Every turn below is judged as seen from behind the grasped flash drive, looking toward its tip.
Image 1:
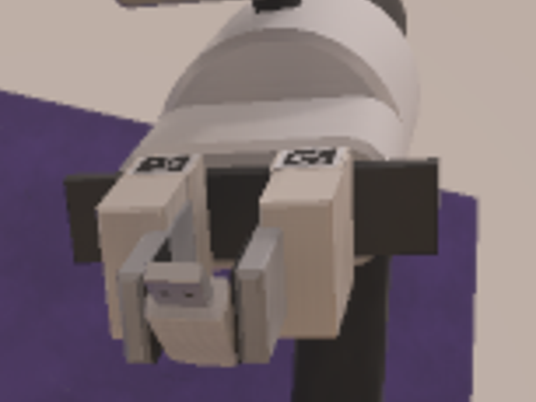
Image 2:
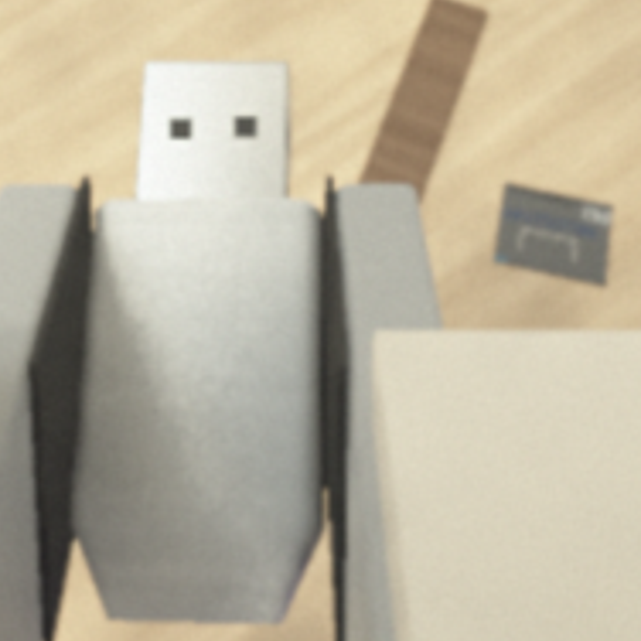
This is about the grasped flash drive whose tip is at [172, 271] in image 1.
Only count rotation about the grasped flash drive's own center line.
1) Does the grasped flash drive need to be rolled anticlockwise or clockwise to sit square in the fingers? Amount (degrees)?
clockwise, 5°
